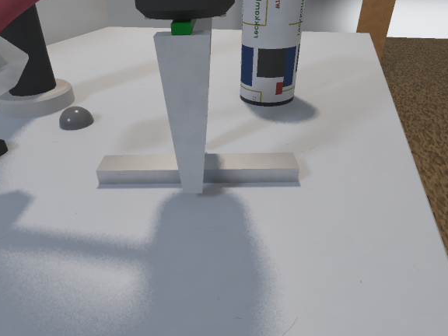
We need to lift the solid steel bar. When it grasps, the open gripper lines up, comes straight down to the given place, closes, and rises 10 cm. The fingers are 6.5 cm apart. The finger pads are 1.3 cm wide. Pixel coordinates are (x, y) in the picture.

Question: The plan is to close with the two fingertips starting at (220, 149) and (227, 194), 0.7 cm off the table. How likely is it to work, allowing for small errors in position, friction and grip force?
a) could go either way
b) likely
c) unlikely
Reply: b
